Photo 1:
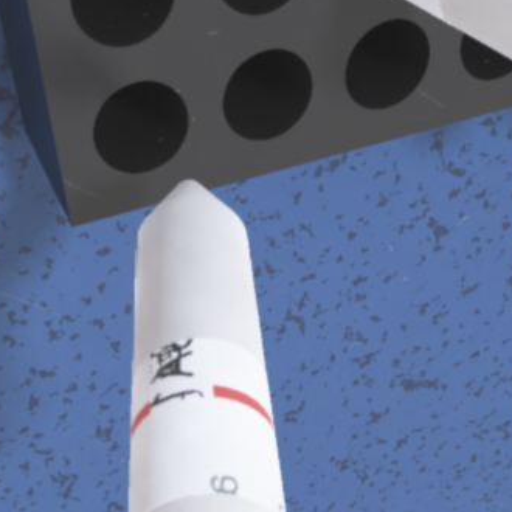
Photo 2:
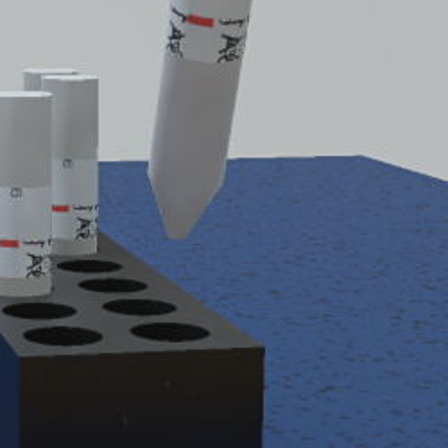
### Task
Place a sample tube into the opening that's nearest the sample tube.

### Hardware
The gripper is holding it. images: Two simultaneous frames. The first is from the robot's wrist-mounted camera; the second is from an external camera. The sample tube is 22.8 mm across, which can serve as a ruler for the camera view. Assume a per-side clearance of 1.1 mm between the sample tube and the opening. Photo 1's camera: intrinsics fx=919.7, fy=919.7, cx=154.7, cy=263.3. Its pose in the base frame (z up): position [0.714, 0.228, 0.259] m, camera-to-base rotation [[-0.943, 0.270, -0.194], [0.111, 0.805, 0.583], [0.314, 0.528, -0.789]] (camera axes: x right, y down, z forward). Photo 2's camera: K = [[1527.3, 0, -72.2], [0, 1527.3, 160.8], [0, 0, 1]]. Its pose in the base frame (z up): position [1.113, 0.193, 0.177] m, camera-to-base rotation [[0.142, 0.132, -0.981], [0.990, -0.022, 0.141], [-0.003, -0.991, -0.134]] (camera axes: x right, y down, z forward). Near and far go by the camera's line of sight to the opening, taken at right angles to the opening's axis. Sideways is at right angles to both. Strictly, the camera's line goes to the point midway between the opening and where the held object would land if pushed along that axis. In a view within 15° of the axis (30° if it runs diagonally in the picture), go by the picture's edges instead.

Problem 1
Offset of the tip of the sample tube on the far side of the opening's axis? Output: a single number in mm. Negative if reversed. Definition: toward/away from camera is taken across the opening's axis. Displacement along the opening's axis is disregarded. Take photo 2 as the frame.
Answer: +1.8
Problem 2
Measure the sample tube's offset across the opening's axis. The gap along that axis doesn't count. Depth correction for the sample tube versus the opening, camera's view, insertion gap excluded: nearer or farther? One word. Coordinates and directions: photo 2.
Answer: nearer
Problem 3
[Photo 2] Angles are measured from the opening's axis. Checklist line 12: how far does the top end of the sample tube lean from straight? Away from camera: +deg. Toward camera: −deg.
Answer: -17°
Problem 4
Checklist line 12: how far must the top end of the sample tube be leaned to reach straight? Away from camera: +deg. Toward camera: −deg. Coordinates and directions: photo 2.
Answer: 17°
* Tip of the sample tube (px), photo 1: (188, 190)
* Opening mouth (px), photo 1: (141, 128)
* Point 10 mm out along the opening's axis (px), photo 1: (154, 145)
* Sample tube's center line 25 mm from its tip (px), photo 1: (192, 257)
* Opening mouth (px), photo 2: (169, 331)
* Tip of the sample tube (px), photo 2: (176, 235)
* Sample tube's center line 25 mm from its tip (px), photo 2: (187, 163)
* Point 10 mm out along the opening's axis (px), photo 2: (170, 300)
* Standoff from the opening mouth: 30.3 mm
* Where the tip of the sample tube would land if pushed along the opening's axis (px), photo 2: (174, 330)
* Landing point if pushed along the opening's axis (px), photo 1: (147, 134)
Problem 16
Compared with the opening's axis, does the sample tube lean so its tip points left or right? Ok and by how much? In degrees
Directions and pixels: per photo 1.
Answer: 17° right
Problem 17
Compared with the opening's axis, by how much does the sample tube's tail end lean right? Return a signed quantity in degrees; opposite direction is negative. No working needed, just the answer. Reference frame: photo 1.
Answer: -17
